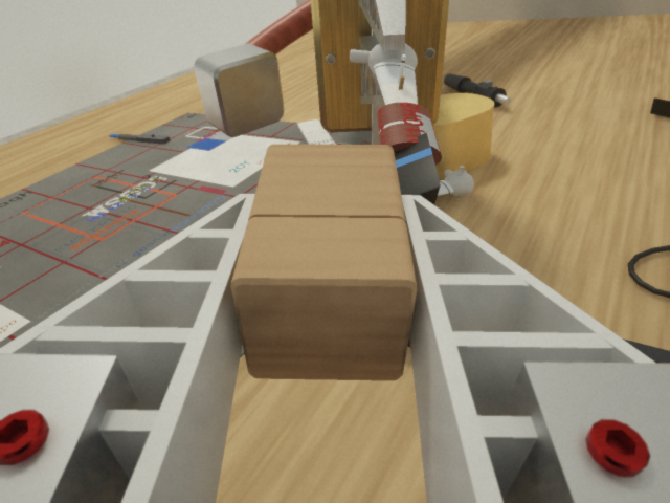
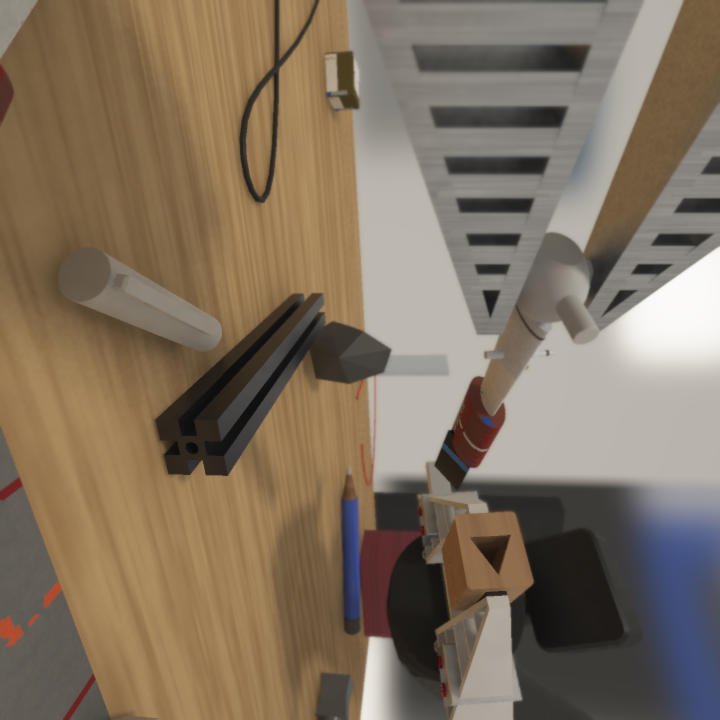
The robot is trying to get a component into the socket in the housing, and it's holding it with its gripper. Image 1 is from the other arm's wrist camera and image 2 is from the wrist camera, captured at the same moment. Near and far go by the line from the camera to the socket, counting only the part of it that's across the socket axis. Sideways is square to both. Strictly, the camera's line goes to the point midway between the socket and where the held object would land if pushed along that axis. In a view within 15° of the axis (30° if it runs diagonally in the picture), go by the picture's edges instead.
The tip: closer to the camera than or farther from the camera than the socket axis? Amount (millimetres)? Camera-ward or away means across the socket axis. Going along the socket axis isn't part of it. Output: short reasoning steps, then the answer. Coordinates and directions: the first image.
The first image: tip at (421, 204), socket at (330, 193)
The second image: tip at (452, 473), socket at (492, 548)
Let g be the gap along the axis, d the offset away from the first image's camera, and s the offset to the right in the first image
s ≈ 17.4 mm
In the first image it looks -1.7 mm out along the axis: 0.55 g - 0.82 d + 0.16 s = -1.7
In the second image it looks -21.2 mm across the axis (right is positive): -0.79 d - 0.61 s = -21.2
Solving: g = 11.8 mm, d = 13.4 mm
Answer: 13.4 mm farther
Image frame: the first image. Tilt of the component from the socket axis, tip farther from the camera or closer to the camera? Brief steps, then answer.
Tip at (421, 204)
50 mm back along its center line: (400, 99)
If it were straight, that would be at (399, 108)
The difference has a component of 9.7 px closer to the camera
At about 3.25 px/mm, that's 9.7 / 3.25 = 3.0 mm
Its back end leans asin(3.0 / 50) = 3° that way, so its tip points farther from the camera
Answer: Farther
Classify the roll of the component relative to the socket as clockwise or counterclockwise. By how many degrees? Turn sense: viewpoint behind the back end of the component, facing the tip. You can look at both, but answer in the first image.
5° counterclockwise
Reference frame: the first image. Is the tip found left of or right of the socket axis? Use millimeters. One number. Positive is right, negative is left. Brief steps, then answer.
Tip at (421, 204), socket at (330, 193)
Gap along the axis ≈ 11.9 mm
Pushed straight in, it lands at (429, 239)
Its miss has a component of 93.6 px right
Scale that way ≈ 5.38 px/mm
Offset = 93.6 / 5.38 = 17.4 mm
Answer: 17.4
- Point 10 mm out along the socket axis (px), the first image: (331, 165)
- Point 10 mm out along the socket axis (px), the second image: (500, 537)
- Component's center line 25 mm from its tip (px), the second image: (471, 432)
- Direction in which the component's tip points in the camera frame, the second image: [-0.06, 0.63, 0.77]
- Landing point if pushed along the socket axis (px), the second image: (446, 488)
